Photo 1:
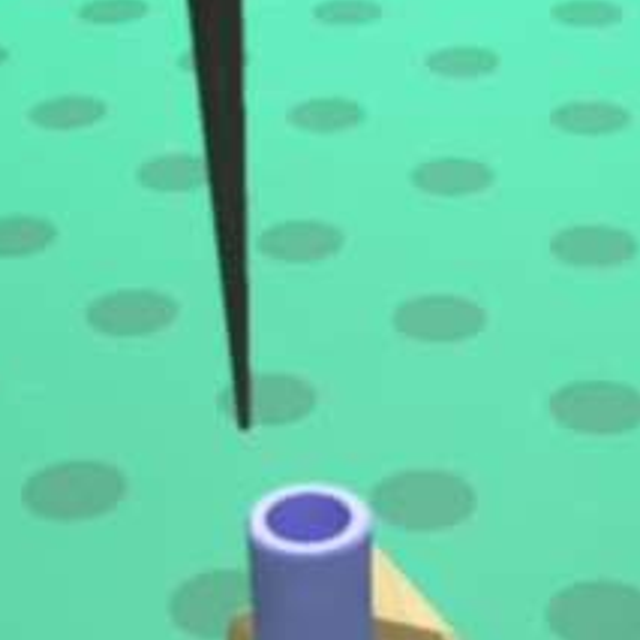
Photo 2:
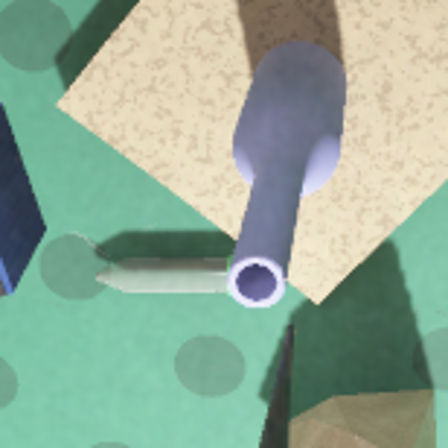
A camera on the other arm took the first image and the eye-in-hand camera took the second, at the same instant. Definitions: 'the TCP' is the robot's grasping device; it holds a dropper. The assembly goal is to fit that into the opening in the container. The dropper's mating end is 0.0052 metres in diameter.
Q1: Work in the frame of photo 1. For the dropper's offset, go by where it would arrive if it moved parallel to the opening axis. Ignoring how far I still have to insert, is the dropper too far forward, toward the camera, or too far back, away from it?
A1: It's too far back.

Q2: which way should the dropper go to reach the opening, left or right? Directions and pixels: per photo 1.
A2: right

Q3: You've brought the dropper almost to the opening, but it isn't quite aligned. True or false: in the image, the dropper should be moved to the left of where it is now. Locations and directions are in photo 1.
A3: False

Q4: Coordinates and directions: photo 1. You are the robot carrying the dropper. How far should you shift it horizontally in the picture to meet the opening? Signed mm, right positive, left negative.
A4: +4.5 mm
